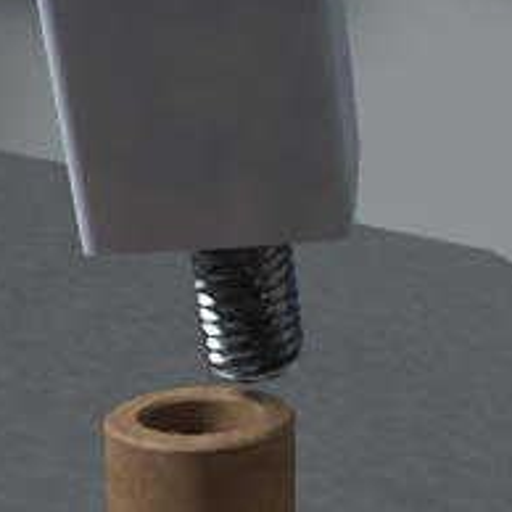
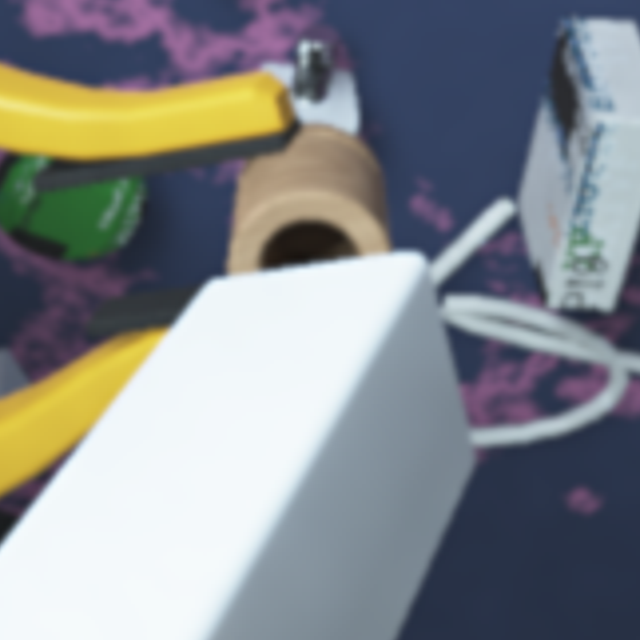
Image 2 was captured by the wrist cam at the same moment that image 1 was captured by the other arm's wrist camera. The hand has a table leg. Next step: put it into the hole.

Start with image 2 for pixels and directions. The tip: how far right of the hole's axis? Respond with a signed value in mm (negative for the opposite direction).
8

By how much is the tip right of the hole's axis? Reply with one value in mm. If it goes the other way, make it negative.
8
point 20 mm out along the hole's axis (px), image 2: x=310, y=350
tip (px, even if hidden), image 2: x=383, y=303

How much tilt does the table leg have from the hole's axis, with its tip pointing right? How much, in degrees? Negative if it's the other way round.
16.0

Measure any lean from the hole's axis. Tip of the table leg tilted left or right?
Right
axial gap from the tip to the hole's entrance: 3 mm
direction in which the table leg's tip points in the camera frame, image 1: [0.07, 0.90, 0.43]
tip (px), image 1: x=256, y=358
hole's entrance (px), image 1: x=200, y=413
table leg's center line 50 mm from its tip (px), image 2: x=236, y=547
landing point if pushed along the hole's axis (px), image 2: x=382, y=290

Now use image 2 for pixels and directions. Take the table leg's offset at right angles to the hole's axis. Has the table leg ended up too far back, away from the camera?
Yes
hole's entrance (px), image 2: x=310, y=269
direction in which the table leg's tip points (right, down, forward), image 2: [0.26, -0.38, 0.88]
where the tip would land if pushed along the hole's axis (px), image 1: x=257, y=391

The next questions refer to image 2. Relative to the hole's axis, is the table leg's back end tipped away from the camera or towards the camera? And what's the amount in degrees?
towards, 0.9 degrees
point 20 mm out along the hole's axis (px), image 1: x=196, y=205
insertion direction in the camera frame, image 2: [-0.01, -0.40, 0.92]

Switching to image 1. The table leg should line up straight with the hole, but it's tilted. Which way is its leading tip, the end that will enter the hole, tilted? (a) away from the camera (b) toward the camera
a

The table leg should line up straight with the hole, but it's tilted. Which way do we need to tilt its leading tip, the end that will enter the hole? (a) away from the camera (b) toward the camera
b
